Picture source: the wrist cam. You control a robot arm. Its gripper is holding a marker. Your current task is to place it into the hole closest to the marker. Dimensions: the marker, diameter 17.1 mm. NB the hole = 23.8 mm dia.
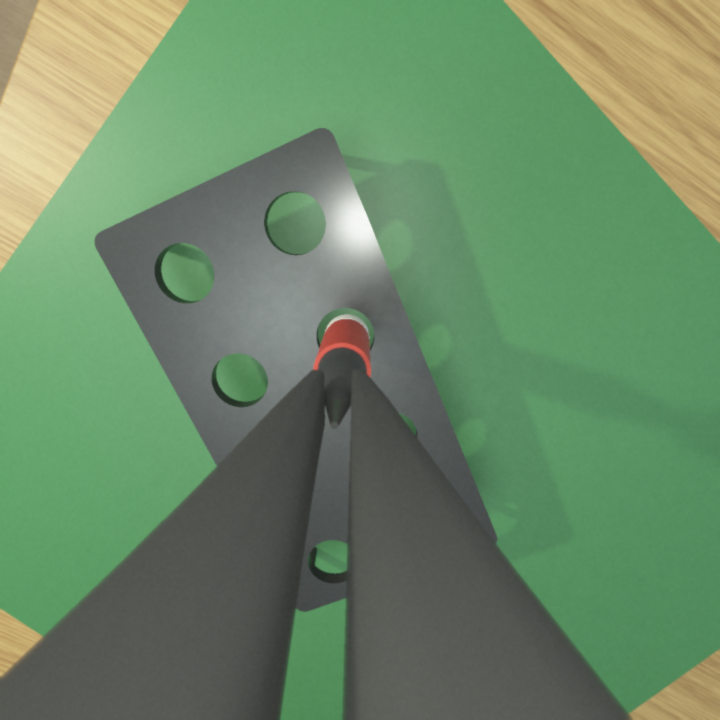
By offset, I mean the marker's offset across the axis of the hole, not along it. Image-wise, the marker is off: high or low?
High
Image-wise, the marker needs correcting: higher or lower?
Lower
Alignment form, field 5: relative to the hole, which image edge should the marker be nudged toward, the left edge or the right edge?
Left edge
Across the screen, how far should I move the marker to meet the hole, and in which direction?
1.0 mm to the left
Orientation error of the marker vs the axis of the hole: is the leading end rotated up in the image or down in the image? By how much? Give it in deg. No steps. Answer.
0°
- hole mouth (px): (345, 336)
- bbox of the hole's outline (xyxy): [316, 308, 374, 364]
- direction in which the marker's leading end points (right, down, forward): [0.01, -0.27, 0.96]
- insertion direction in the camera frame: [0.01, -0.27, 0.96]
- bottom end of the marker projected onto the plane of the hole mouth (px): (347, 331)
